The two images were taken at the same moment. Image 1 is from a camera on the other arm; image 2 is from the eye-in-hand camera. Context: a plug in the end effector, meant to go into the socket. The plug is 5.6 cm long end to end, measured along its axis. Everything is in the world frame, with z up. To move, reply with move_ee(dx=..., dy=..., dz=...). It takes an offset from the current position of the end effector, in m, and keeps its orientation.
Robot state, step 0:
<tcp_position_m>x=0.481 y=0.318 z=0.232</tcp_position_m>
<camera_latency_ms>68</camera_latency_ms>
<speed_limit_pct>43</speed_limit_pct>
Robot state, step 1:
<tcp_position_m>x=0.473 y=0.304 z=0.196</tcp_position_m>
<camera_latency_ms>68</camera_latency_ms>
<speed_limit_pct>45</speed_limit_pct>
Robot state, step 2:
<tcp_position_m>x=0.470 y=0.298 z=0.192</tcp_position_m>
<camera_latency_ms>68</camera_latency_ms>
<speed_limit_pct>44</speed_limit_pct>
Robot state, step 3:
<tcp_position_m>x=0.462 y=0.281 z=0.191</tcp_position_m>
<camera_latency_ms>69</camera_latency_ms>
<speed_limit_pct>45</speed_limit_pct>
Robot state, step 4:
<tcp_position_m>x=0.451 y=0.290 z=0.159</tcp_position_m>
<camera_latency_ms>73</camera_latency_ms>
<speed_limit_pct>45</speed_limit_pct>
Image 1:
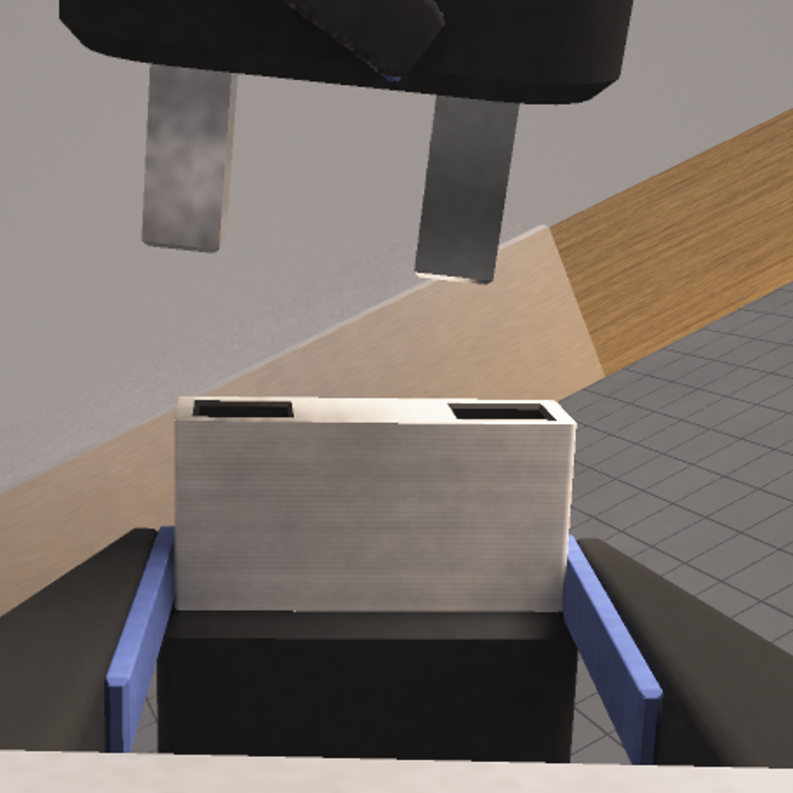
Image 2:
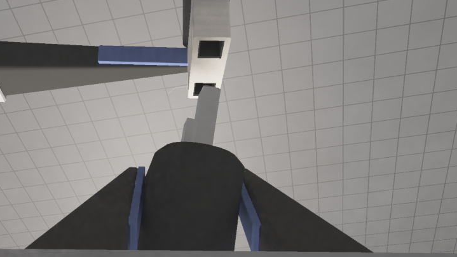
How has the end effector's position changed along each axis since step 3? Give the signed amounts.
x=-0.011 y=0.009 z=-0.032
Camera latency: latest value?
73 ms
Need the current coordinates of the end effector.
x=0.451 y=0.290 z=0.159
